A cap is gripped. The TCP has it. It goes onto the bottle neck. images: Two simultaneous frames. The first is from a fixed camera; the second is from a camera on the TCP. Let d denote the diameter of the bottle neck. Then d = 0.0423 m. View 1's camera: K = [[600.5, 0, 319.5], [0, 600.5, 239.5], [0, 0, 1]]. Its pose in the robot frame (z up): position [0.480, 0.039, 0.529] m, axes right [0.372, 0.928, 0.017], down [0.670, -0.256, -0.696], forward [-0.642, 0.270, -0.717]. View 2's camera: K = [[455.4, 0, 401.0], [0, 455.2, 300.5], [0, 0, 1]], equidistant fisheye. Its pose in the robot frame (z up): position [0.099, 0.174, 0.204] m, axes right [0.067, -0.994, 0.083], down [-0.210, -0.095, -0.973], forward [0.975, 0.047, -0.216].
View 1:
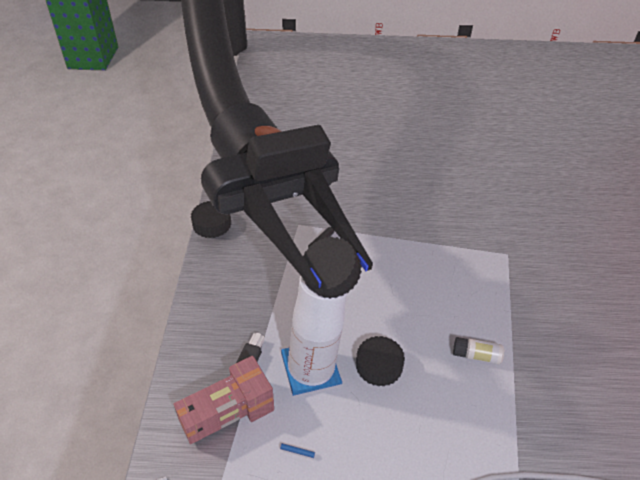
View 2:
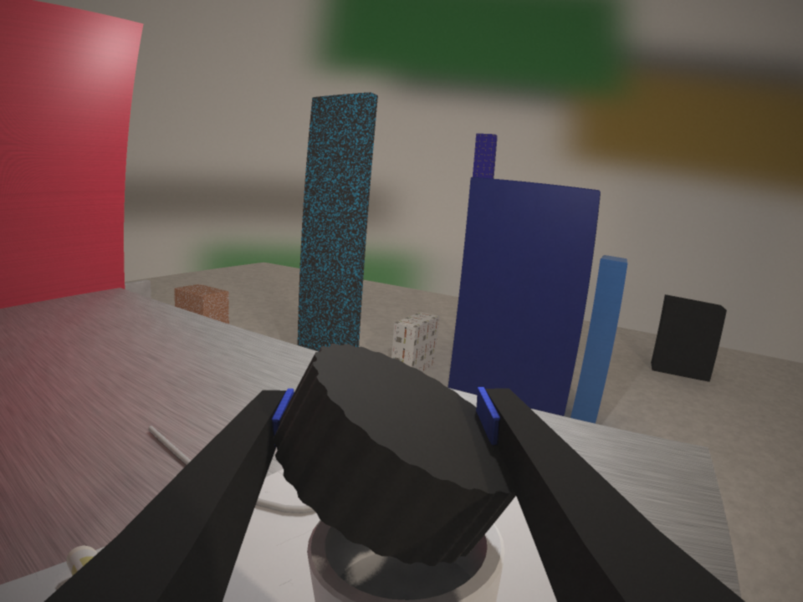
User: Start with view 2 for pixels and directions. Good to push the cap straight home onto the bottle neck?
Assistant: Not yet. Swing the cap's tail end 29° to the left, pivoting on its leading end. Shift the cap 5.1 mm to the right and 5.6 mm toward the viewer. Then slide it straight on.

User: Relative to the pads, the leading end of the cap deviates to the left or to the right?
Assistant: left
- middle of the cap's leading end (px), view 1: [334, 272]
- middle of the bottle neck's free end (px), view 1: [324, 280]
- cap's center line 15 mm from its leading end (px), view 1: [328, 264]
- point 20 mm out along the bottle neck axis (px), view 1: [326, 264]
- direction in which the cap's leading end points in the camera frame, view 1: [0.35, 0.48, 0.80]
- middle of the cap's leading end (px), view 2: [381, 477]
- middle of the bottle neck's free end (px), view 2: [406, 541]
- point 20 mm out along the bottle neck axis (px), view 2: [406, 465]
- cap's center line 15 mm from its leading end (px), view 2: [417, 423]
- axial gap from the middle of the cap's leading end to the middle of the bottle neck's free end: 13.3 mm
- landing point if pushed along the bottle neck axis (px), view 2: [382, 525]
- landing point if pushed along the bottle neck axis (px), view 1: [332, 282]

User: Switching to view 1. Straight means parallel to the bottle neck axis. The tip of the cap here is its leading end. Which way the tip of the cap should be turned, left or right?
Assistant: It should be turned to the left.

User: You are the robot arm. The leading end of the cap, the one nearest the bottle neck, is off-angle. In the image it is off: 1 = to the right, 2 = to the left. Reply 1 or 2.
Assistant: 1
